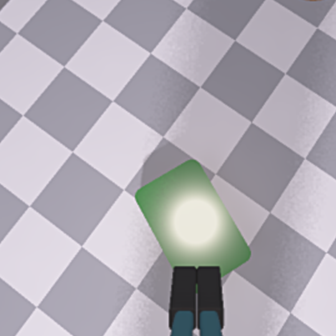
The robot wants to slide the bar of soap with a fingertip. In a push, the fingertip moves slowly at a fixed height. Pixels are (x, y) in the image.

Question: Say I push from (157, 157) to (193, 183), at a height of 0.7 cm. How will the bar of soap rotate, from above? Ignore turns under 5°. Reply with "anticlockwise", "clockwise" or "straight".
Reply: clockwise
